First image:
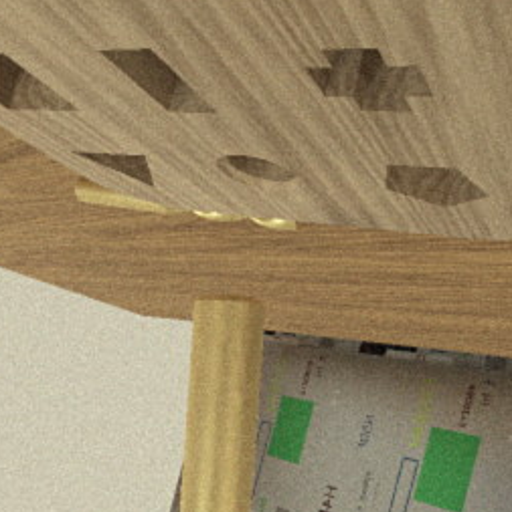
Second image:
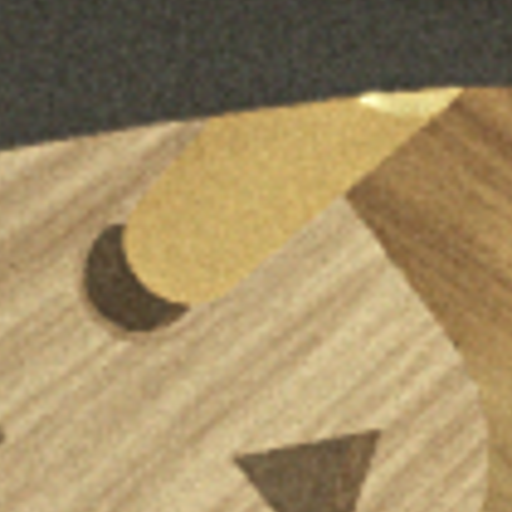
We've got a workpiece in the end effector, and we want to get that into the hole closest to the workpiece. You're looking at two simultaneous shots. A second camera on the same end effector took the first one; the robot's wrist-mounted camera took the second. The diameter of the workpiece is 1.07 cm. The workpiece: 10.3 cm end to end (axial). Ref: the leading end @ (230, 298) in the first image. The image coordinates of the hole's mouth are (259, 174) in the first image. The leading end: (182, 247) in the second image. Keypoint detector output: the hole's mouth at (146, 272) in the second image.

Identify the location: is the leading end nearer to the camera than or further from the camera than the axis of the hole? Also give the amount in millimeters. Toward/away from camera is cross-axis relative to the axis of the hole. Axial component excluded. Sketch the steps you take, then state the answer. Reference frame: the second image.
The second image: leading end at (182, 247), hole at (146, 272)
The first image: leading end at (230, 298), hole at (259, 174)
Let g be the gap along the axis, d the offset away from the second image's camera, and s the offset downward in the second image
s ≈ -1.1 mm
In the second image it looks 3.6 mm out along the axis: 0.3 g + 0.95 d + 0.01 s = 3.6
In the first image it looks 18.2 mm out along the axis: 0.95 g + 0.3 d + 0.07 s = 18.2
Solving: g = 20.0 mm, d = -2.5 mm
Final answer: 2.5 mm nearer

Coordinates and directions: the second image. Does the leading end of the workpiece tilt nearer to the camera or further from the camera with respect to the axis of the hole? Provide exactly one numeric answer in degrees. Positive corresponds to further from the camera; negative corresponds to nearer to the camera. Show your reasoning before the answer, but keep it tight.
Leading end at (182, 247)
30 mm back along its center line: (309, 123)
If it were straight, that would be at (314, 199)
The difference has a component of 24.6 px further from the camera
At about 13.01 px/mm, that's 24.6 / 13.01 = 1.9 mm
Its back end leans asin(1.9 / 30) = 4° that way, so its leading end points nearer to the camera
Final answer: -4

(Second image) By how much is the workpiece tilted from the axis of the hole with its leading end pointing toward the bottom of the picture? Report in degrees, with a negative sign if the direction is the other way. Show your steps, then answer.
Leading end at (182, 247)
30 mm back along its center line: (309, 123)
If it were straight, that would be at (314, 199)
The difference has a component of 74.0 px toward the top of the picture
At about 14.14 px/mm, that's 74.0 / 14.14 = 5.2 mm
Its back end leans asin(5.2 / 30) = 10° that way, so its leading end points toward the bottom of the picture
Final answer: 10

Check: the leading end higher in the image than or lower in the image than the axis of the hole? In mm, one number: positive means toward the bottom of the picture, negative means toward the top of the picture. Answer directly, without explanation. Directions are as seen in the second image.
-1.1

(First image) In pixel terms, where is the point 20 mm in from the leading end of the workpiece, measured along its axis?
(221, 430)

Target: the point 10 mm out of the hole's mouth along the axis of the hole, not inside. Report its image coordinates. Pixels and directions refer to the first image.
(243, 237)

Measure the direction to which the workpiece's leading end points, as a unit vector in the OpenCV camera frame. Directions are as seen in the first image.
[0.07, -1.00, -0.02]

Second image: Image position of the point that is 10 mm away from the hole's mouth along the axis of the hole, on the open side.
(178, 262)

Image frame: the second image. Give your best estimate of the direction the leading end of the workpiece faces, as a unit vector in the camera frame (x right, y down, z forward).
[-0.47, 0.31, 0.83]

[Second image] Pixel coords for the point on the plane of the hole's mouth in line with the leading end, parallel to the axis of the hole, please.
(117, 270)

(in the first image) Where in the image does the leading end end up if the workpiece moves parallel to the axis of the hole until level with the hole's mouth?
(263, 169)

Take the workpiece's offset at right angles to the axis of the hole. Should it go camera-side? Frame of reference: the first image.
No.

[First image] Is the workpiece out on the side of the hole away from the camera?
No

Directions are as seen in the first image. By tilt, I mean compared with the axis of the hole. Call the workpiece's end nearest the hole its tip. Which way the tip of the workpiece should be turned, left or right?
It should be turned to the right.
